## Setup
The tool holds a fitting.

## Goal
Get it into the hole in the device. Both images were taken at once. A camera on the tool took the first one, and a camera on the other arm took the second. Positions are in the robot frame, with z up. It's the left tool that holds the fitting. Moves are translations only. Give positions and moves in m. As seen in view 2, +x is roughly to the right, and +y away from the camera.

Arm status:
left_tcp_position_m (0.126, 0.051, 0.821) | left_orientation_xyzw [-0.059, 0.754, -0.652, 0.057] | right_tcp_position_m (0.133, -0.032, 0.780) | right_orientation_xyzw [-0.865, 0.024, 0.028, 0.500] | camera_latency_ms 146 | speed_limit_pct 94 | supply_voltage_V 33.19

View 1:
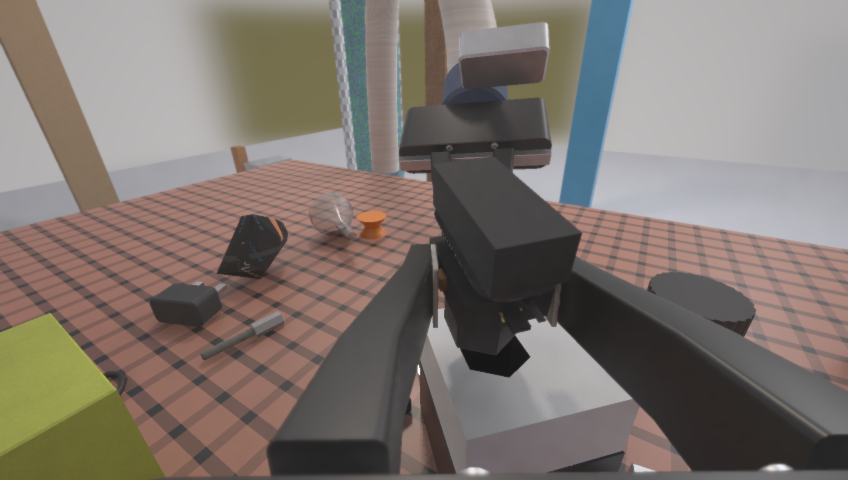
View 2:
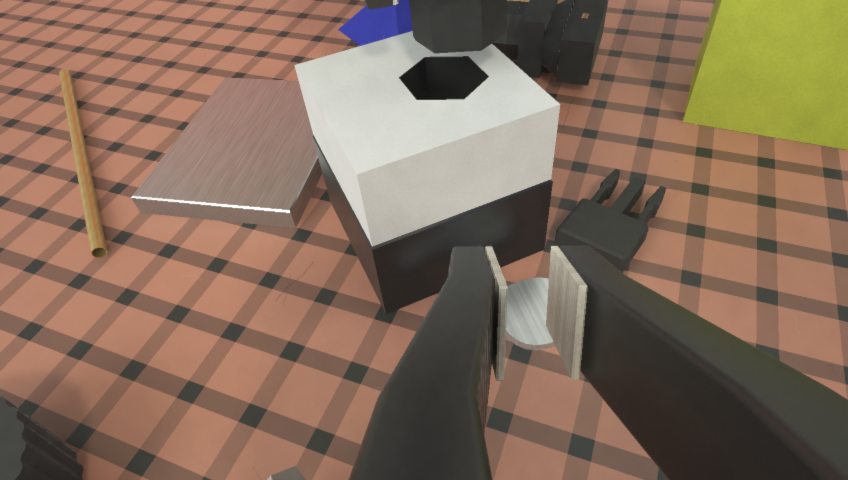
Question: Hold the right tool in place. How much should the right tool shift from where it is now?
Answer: (0.000, 0.000, 0.000)

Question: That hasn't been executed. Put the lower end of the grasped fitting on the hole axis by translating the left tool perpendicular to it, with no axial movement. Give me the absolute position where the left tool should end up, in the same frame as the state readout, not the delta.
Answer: (0.120, 0.050, 0.821)
